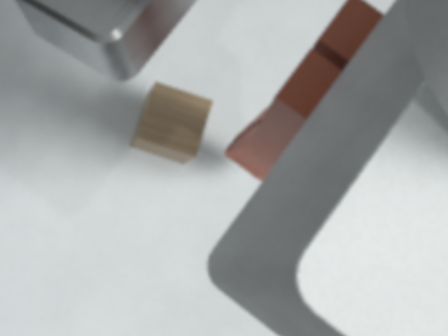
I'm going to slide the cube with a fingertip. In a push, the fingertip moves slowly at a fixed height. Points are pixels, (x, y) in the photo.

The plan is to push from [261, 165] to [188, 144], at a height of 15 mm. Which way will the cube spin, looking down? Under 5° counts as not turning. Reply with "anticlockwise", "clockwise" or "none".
clockwise
